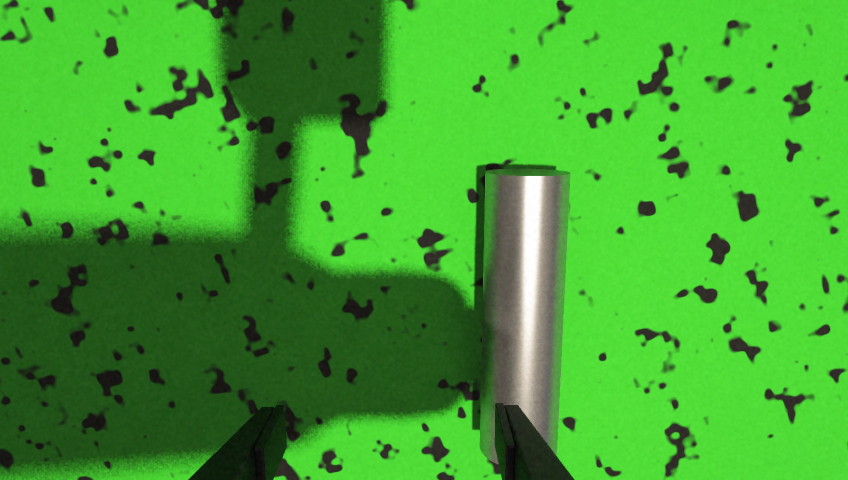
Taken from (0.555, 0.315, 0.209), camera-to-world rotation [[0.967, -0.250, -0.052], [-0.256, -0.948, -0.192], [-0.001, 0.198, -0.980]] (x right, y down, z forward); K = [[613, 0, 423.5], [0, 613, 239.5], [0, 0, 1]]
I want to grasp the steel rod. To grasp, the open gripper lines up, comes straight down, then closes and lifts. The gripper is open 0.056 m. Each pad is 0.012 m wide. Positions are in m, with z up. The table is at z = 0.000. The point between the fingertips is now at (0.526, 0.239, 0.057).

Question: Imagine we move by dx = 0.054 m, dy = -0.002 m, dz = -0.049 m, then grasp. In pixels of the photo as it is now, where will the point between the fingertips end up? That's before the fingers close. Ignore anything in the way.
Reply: (551, 322)

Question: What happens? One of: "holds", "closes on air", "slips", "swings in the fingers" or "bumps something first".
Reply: holds

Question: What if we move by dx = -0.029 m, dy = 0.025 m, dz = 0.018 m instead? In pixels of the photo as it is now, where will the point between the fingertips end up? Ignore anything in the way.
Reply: (240, 394)
